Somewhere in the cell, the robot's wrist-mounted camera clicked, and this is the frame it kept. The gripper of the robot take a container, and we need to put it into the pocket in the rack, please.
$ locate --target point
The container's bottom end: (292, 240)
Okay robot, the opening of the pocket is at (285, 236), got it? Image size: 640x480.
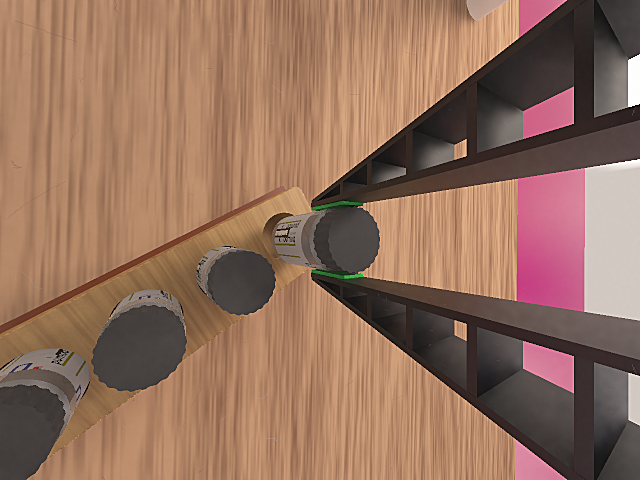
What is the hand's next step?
Move the container 2.5 mm up in the image and 1.0 mm towards the camera. Then slide it straight in.

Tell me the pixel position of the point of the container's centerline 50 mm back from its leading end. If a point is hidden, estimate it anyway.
(337, 239)

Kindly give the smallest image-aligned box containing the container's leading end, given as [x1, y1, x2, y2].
[273, 219, 310, 260]

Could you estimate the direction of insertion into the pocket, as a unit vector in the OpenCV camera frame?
[-0.53, 0.00, 0.85]

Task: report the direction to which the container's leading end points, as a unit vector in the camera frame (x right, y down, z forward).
[-0.53, 0.00, 0.85]

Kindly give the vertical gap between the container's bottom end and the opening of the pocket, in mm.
9.0 mm

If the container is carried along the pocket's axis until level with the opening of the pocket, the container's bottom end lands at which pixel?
(286, 240)

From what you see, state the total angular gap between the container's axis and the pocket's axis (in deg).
0°
